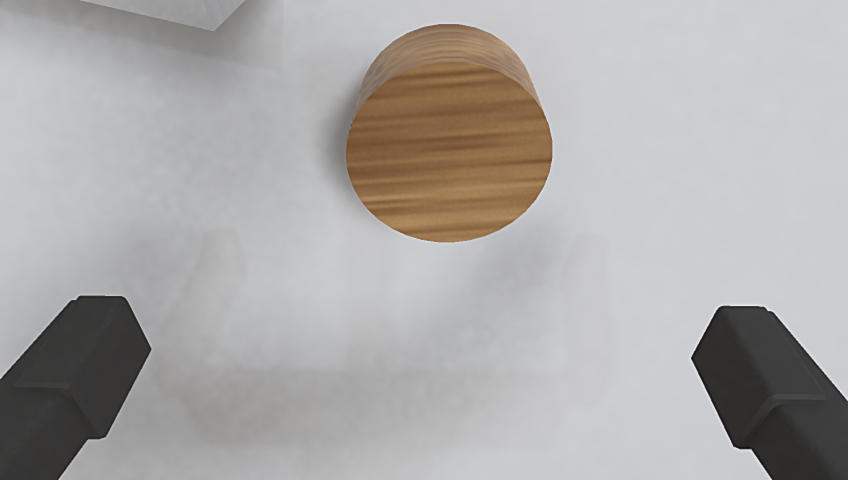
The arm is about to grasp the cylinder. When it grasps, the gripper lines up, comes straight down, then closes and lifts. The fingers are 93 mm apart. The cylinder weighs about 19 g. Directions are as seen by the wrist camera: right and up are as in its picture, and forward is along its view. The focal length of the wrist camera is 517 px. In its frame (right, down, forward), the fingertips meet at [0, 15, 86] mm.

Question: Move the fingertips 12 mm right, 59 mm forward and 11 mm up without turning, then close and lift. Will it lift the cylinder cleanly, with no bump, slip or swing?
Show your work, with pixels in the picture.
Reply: Open fingertips: [299, 249] and [631, 254]
Their height above the table: 6 mm
Way in: clear.
Between the pads: nothing. They close 11 mm to the side of it.
Answer: No
